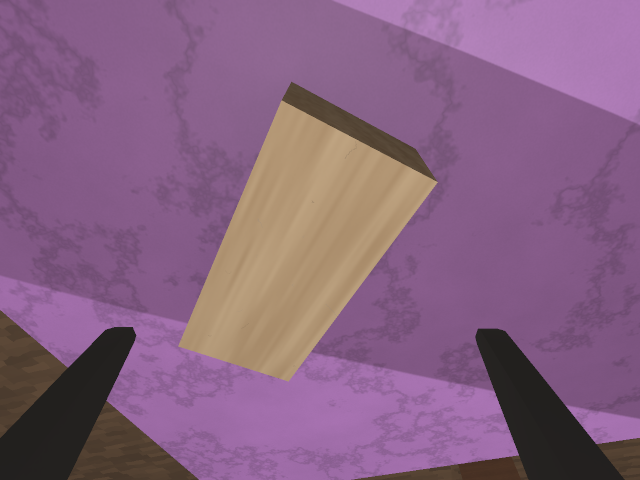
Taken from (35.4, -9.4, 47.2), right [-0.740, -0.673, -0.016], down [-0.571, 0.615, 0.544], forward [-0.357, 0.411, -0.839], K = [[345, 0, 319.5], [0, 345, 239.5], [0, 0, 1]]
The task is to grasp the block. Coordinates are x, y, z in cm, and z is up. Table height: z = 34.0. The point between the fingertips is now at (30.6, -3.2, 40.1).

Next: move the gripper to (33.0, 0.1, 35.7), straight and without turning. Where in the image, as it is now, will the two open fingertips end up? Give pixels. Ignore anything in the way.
(93, 262) and (334, 262)

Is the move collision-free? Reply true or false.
false

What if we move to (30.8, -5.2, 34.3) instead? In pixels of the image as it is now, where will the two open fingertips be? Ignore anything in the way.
(217, 196) and (464, 195)

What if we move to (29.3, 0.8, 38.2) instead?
(141, 360) and (391, 361)
